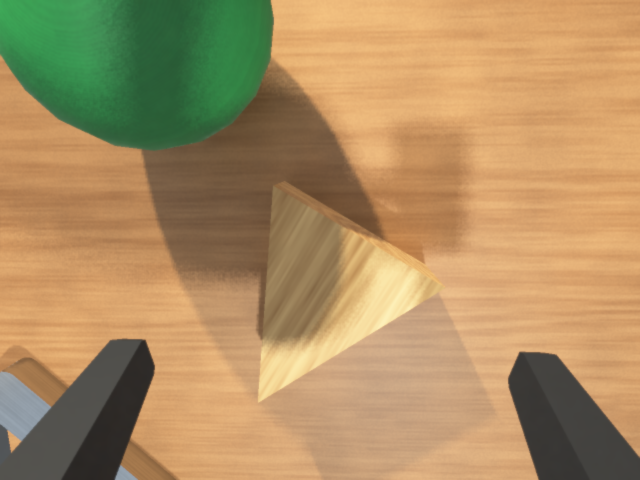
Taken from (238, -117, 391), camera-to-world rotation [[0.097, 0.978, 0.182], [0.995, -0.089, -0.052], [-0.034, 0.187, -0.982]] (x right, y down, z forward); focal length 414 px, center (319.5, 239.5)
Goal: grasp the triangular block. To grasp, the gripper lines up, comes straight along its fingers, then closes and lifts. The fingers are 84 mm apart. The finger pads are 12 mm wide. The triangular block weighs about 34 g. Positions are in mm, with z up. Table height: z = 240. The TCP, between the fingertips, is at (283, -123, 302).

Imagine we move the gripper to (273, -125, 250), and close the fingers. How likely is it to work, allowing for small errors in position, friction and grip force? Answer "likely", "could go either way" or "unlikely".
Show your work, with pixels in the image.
Open fingertips: (204, 260) and (442, 267)
Their height above the table: 10 mm
Way in: clear.
The fingers overlap it by 24 mm from their tips.
Width at the pads: 55 mm
Once gripped, the pads press on it head-on.
Weight: about 34 g
Center of mass: (325, 282)
The pads can hold that.
Answer: likely
